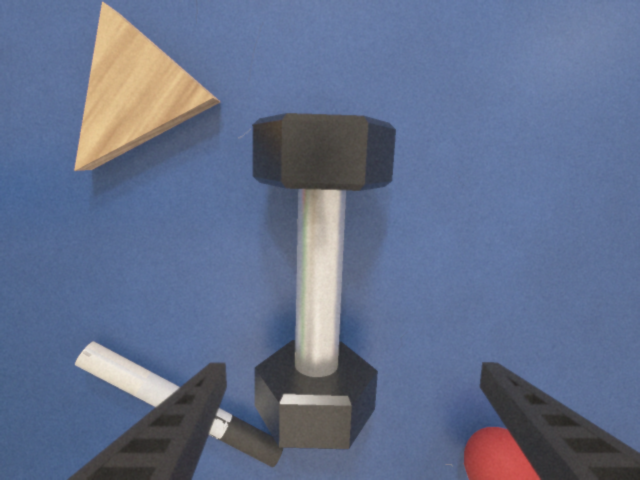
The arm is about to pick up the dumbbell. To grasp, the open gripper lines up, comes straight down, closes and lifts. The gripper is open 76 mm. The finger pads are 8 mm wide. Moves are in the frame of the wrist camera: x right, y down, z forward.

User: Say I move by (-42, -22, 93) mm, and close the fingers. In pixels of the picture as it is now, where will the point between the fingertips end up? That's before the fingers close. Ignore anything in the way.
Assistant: (261, 273)

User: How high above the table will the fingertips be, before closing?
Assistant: 22 mm

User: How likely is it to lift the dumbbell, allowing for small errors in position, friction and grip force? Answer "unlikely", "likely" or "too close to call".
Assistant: unlikely

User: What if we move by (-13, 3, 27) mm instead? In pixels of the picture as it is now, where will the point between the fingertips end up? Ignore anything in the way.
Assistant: (312, 356)

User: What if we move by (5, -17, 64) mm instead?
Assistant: (350, 288)

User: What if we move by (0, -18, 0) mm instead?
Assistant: (353, 315)

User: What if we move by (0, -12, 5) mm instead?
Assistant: (351, 329)

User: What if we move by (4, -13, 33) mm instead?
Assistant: (356, 310)

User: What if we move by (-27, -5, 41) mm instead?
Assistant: (279, 327)

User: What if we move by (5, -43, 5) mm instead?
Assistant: (366, 229)

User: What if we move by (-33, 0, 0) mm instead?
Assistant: (243, 374)
